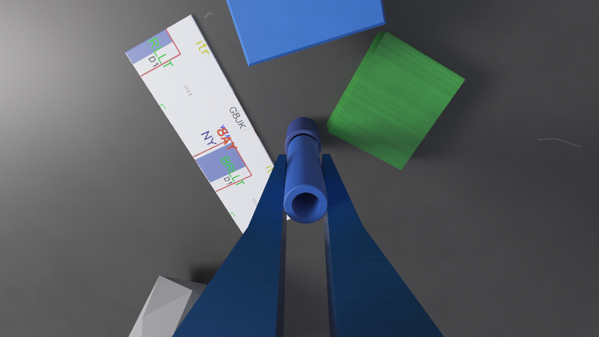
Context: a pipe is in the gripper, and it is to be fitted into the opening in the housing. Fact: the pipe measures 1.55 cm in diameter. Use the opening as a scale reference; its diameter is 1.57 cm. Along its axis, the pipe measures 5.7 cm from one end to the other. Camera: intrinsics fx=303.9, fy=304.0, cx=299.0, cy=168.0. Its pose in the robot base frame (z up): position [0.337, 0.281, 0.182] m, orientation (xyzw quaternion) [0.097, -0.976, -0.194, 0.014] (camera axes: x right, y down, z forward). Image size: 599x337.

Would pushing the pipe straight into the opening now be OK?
Yes. It's lined up and straight, so slide it straight in.

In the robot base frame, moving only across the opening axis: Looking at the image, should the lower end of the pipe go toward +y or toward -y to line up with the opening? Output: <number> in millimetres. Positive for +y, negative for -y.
0.0

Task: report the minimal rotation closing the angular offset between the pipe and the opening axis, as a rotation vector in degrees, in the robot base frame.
[0, 1, 0]

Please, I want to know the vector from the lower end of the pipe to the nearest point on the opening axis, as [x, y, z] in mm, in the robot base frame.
[0.0, 0.0, 0.0]
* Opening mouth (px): (303, 147)
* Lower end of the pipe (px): (303, 149)
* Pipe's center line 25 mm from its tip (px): (304, 168)
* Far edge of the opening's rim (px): (303, 161)
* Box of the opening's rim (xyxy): [288, 133, 317, 161]
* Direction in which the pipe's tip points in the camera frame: [-0.01, -0.39, 0.92]
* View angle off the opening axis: 18°
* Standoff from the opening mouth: 3.5 mm
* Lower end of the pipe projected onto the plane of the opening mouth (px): (303, 147)
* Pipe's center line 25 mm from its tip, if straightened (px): (303, 168)
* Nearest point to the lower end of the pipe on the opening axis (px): (303, 149)
